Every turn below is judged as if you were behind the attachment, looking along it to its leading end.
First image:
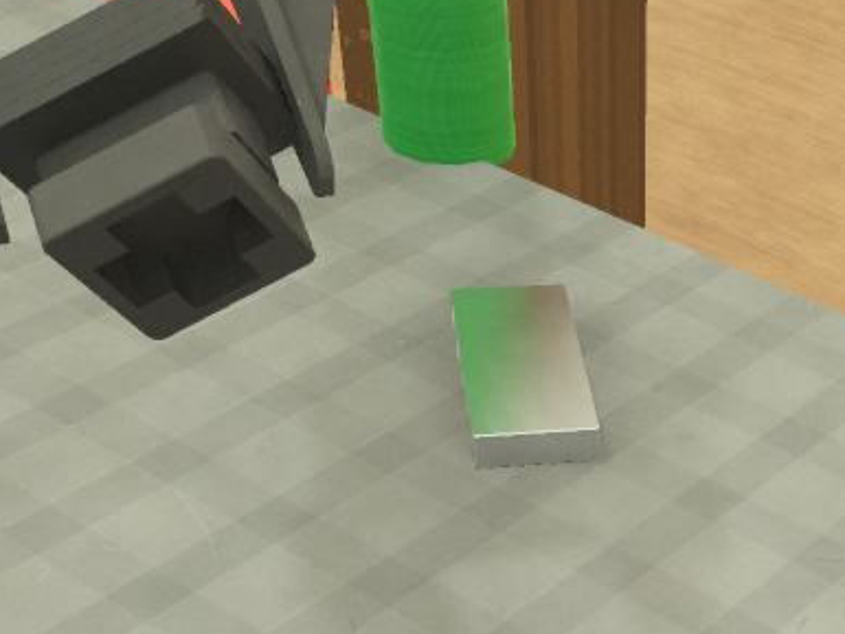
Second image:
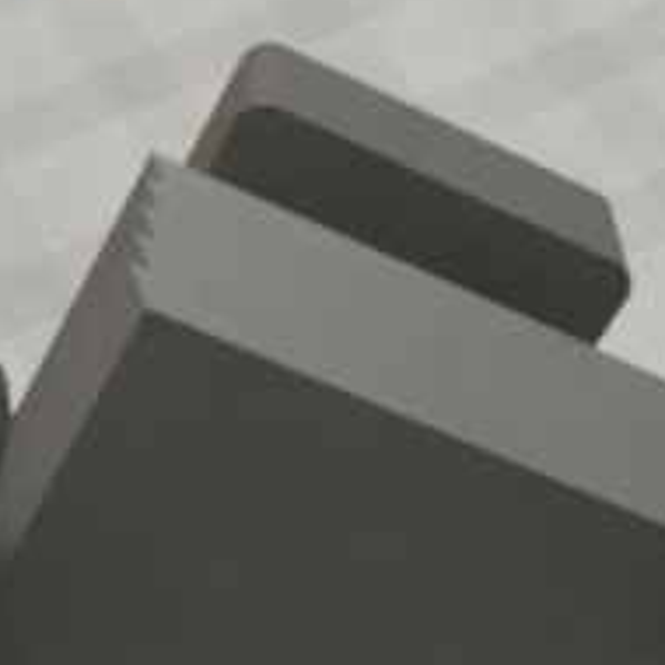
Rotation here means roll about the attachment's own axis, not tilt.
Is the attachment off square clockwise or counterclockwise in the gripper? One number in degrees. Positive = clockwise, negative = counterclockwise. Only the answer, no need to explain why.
28

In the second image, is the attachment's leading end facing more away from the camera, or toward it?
away

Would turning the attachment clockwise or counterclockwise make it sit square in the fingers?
counterclockwise
